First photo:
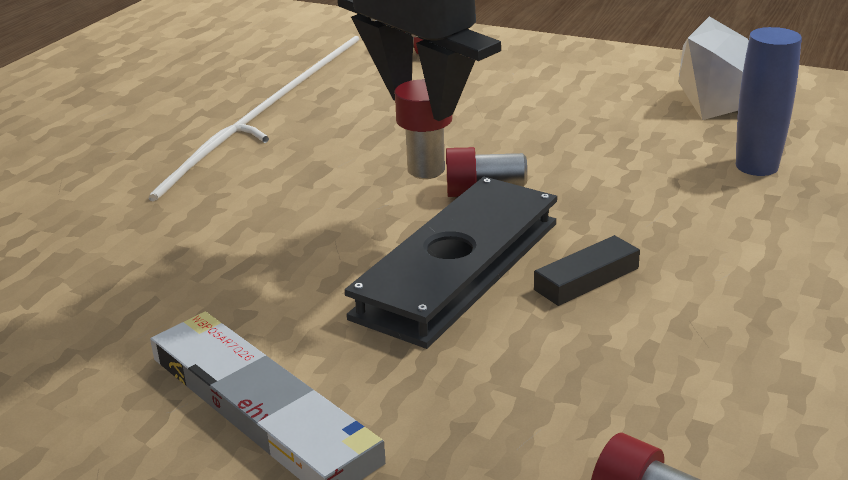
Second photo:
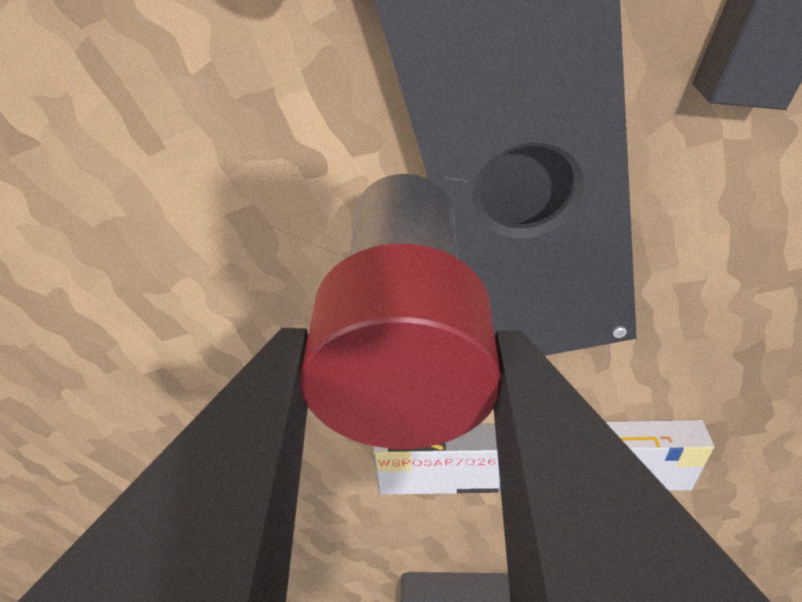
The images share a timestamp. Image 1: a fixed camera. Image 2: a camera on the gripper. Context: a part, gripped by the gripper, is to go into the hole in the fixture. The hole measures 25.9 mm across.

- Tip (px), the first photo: (426,172)
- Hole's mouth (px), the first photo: (449,245)
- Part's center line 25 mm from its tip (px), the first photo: (424,132)
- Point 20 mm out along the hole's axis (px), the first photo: (448,214)
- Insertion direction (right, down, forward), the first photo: [0.03, 0.86, 0.52]
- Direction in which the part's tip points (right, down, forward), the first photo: [0.04, 0.86, 0.51]
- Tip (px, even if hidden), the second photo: (404,212)
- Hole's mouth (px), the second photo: (527,193)
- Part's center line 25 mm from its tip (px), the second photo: (402,285)
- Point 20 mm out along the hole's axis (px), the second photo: (540,236)
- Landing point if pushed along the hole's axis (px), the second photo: (405,150)
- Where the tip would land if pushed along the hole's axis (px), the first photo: (427,215)
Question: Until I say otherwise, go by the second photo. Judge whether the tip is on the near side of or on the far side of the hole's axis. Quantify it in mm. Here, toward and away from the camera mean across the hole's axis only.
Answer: 19.1 mm to the near side
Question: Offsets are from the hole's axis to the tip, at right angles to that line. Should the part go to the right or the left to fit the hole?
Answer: It should go to the right.
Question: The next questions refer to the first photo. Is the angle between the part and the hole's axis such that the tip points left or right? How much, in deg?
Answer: 0°
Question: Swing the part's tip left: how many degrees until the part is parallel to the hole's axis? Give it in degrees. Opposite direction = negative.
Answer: 0
